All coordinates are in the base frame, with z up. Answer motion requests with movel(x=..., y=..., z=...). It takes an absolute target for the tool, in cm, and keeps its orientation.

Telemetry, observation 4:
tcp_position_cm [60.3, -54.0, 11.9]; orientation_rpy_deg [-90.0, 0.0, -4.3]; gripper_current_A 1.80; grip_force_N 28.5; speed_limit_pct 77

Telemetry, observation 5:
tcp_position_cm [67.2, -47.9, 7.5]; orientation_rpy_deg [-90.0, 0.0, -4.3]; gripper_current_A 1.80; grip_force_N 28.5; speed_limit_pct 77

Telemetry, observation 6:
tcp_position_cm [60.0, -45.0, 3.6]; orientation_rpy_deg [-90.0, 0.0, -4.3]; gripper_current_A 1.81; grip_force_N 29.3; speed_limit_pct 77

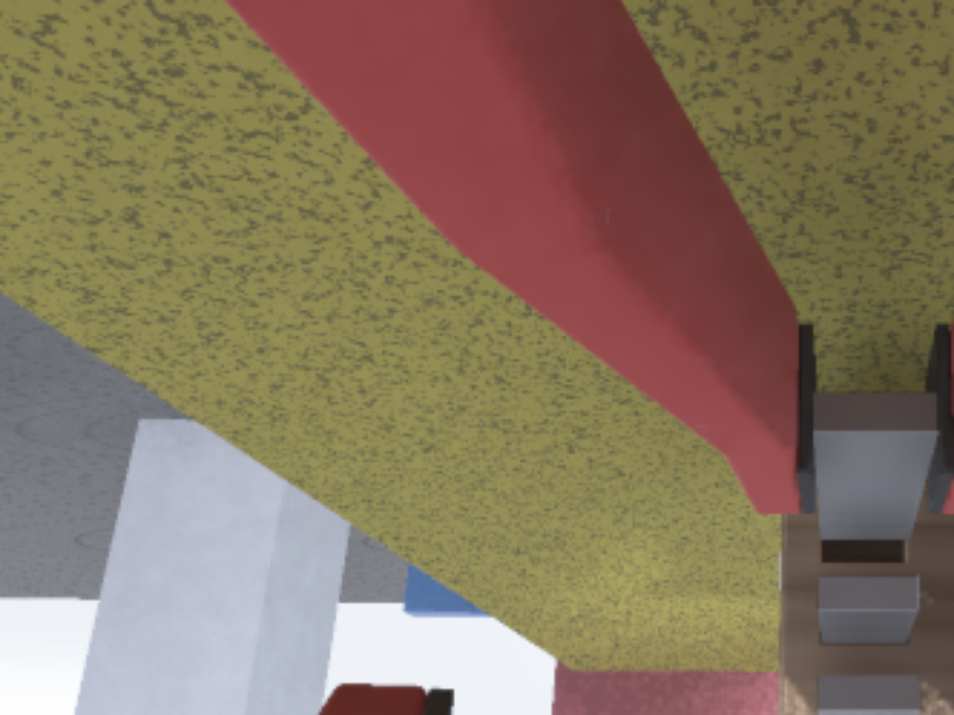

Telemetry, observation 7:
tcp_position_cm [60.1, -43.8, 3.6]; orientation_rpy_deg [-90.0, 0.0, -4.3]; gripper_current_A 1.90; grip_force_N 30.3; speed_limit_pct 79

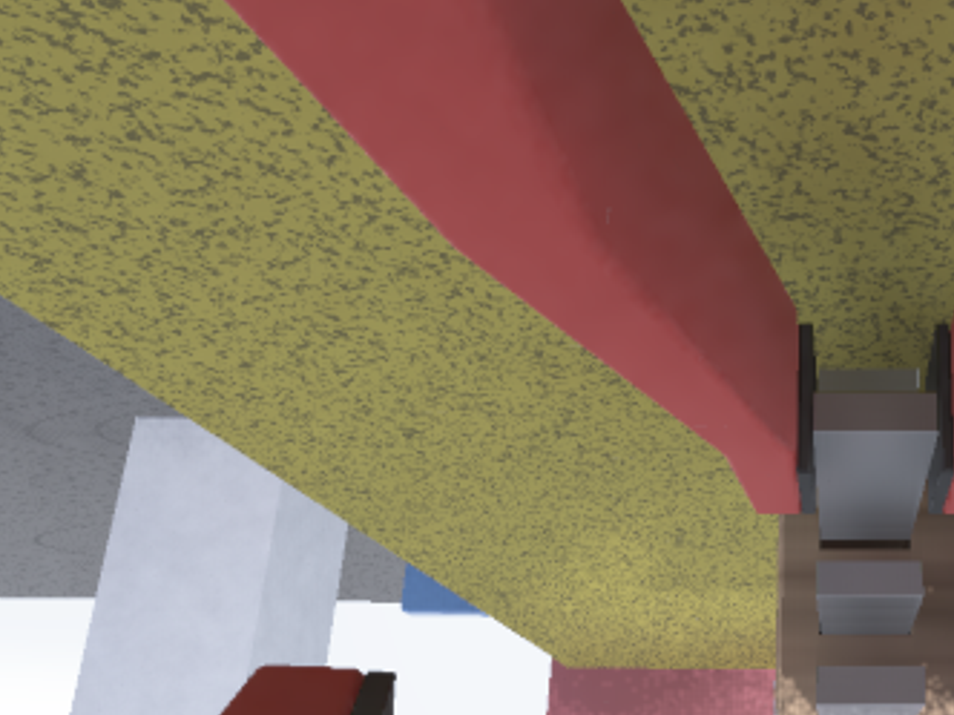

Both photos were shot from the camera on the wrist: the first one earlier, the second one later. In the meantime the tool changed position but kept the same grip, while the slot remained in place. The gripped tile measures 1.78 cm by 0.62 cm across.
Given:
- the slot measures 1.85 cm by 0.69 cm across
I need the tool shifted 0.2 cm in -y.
movel(x=60.1, y=-44.0, z=3.6)
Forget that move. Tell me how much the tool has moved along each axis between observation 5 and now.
[-7.1, 4.1, -3.9]
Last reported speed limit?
79%
